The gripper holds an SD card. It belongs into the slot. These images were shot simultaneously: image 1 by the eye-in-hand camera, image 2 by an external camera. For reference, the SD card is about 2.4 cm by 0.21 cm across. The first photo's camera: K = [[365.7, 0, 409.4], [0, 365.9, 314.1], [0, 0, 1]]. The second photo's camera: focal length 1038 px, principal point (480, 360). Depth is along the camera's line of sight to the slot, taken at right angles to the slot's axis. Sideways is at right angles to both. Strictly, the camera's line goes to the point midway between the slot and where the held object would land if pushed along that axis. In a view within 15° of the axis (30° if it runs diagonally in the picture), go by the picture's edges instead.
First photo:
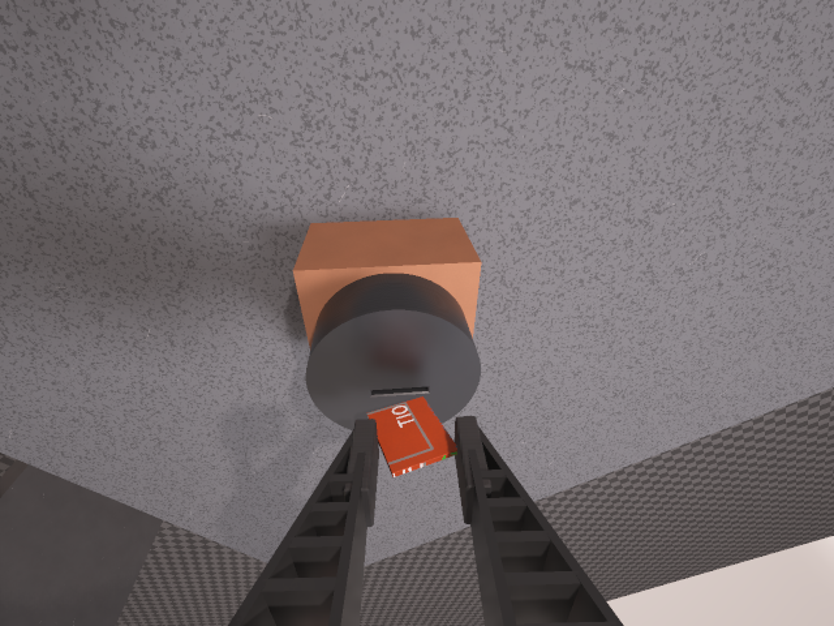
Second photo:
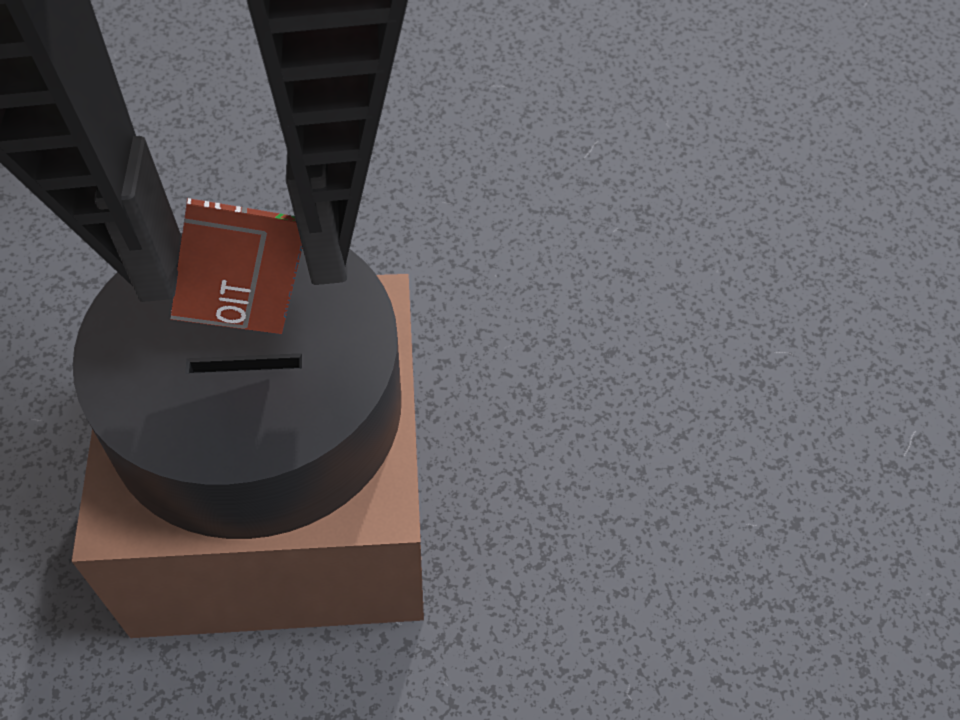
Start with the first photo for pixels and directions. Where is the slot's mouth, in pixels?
(399, 391)
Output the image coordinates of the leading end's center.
(395, 406)
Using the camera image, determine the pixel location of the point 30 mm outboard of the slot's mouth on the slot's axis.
(404, 452)
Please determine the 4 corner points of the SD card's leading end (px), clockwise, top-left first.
(366, 412), (422, 396), (423, 400), (367, 417)
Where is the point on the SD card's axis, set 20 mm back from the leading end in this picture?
(413, 439)
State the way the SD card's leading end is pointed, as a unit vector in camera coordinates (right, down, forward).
[-0.36, -0.37, 0.86]
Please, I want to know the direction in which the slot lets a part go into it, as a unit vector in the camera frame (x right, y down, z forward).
[-0.08, -0.57, 0.82]
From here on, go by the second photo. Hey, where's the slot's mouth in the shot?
(244, 363)
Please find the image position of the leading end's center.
(227, 324)
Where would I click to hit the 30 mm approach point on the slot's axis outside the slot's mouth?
(220, 282)
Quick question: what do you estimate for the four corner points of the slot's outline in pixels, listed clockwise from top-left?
(189, 360), (299, 355), (298, 366), (188, 371)
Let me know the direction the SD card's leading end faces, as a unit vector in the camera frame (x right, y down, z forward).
[-0.30, 0.69, 0.66]
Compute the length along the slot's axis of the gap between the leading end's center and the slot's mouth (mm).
11 mm
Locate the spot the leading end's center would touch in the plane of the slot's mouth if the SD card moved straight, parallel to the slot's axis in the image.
(235, 351)
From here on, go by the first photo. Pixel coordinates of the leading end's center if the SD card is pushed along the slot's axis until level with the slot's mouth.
(394, 386)
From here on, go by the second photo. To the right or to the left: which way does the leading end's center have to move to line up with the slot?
Right
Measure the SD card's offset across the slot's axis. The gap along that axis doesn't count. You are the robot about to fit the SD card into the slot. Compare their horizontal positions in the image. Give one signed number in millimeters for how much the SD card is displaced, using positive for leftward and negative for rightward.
+1 mm
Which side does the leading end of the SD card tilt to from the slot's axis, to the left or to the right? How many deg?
Left, 19°
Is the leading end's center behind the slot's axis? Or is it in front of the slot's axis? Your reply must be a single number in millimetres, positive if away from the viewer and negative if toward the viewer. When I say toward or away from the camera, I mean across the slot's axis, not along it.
4
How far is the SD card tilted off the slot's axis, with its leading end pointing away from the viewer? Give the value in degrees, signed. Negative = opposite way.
-6
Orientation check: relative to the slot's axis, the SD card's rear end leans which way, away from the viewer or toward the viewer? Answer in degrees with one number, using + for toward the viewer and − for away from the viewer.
-6
